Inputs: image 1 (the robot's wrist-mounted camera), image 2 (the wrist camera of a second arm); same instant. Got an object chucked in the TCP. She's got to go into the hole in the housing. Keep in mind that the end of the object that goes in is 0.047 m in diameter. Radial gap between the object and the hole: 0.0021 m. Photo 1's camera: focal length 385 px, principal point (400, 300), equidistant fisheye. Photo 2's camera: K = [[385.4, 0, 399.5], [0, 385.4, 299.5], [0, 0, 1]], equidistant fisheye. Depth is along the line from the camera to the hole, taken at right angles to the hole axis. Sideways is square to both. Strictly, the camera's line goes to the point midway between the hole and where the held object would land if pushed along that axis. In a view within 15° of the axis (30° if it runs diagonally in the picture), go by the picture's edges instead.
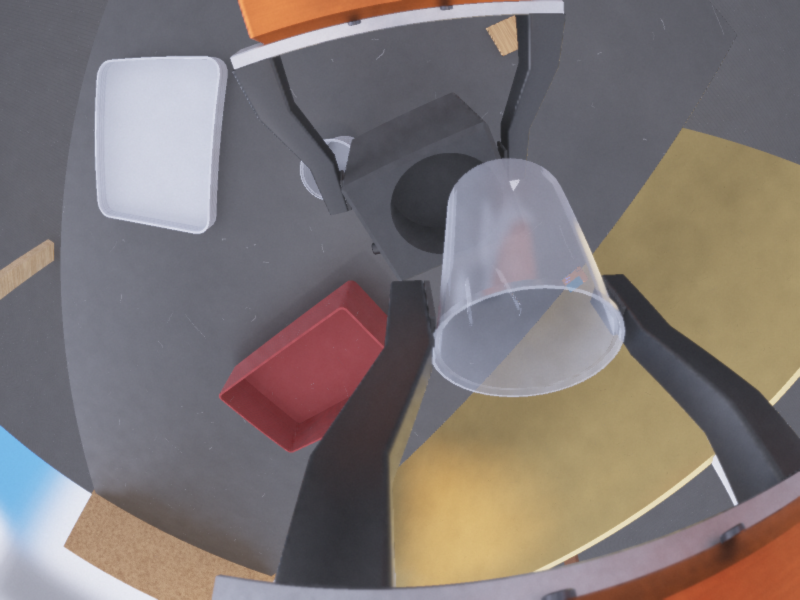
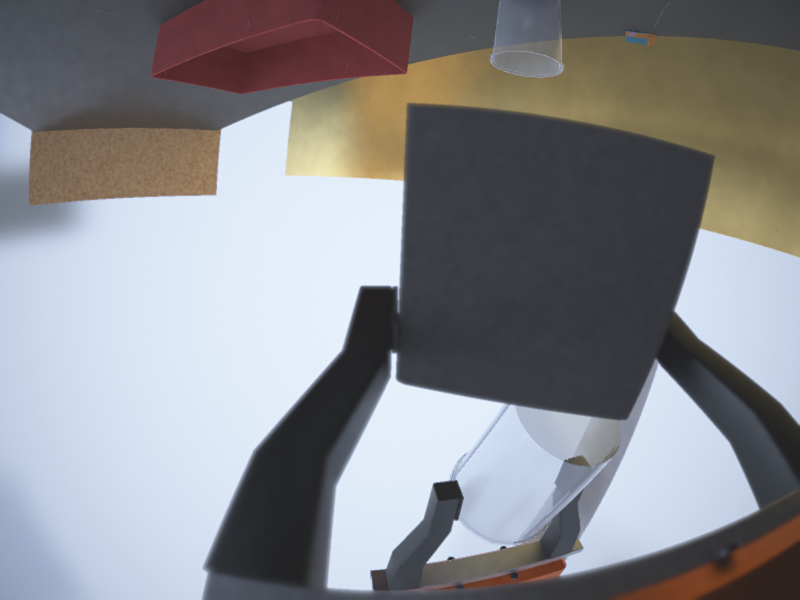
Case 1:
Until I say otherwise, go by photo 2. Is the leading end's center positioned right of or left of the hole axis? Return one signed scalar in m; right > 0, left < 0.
0.0213
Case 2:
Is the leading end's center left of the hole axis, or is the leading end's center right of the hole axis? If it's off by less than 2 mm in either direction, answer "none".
right
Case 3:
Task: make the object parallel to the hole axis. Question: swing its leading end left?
yes
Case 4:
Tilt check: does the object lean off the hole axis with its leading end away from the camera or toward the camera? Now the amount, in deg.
2 degrees toward
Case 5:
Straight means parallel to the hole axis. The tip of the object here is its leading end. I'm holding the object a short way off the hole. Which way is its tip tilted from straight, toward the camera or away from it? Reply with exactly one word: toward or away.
toward
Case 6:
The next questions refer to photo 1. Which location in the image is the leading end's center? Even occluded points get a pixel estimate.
(506, 210)
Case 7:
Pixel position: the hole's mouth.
(448, 206)
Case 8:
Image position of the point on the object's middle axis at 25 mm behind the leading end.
(514, 253)
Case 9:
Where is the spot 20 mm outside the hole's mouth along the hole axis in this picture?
(455, 229)
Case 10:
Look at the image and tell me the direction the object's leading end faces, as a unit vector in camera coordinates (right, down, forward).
[0.09, -0.76, 0.64]
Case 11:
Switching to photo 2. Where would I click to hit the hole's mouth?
(528, 354)
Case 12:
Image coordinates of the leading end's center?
(570, 413)
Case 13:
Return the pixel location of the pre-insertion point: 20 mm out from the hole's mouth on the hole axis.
(516, 398)
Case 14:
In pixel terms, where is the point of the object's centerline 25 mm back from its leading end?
(540, 450)
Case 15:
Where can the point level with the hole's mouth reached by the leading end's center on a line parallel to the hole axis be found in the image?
(589, 364)
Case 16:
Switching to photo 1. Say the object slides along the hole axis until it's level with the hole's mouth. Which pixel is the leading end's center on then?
(492, 186)
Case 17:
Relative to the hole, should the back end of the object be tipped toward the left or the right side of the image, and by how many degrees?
Toward the right side, 12 degrees
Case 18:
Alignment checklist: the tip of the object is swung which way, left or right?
right
